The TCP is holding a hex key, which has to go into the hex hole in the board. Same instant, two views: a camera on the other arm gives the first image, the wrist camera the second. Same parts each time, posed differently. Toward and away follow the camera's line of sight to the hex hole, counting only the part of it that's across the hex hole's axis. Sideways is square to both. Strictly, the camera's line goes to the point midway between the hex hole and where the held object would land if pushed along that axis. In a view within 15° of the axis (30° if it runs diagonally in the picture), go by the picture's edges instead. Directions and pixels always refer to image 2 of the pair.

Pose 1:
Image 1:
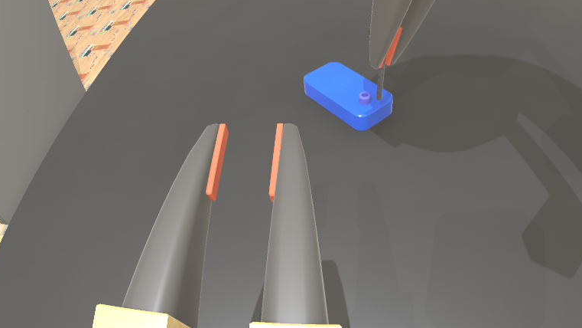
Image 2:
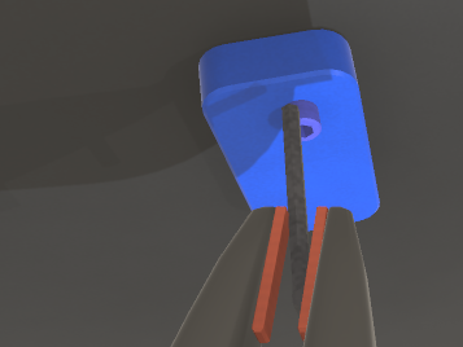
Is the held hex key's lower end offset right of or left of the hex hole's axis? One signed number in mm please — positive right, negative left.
-1.6

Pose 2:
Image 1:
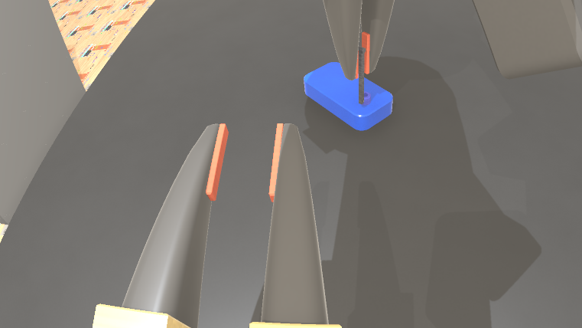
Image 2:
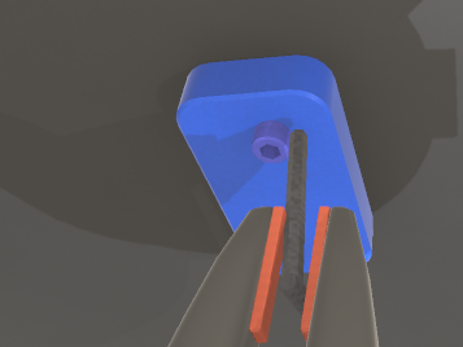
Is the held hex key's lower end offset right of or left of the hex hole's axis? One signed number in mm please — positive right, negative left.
4.5
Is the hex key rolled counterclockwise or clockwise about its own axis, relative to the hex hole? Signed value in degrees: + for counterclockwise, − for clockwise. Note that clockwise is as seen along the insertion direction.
14

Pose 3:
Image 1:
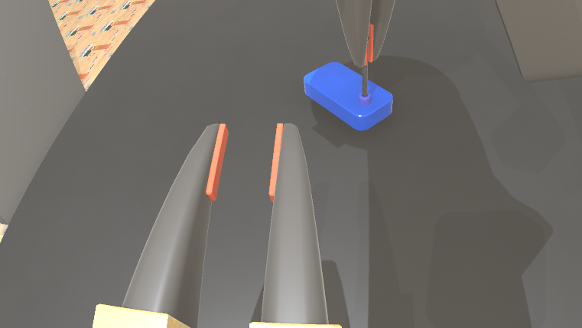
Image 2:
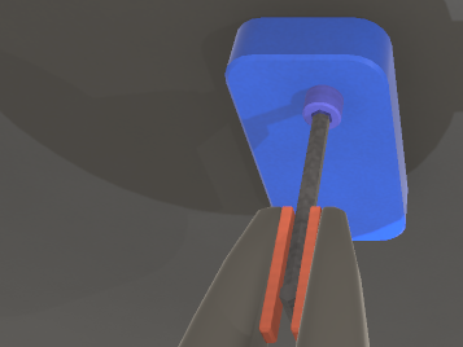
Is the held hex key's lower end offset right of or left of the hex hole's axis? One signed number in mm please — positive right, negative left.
0.0
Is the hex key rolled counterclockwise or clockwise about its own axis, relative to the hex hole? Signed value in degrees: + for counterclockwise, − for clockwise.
0

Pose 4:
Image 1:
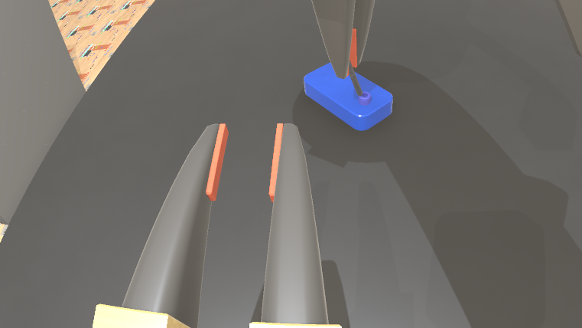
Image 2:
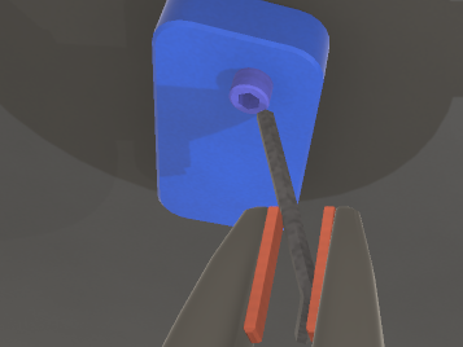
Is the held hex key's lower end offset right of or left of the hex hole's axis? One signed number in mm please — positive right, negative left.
3.1
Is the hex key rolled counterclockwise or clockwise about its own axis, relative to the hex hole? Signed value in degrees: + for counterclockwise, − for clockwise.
3
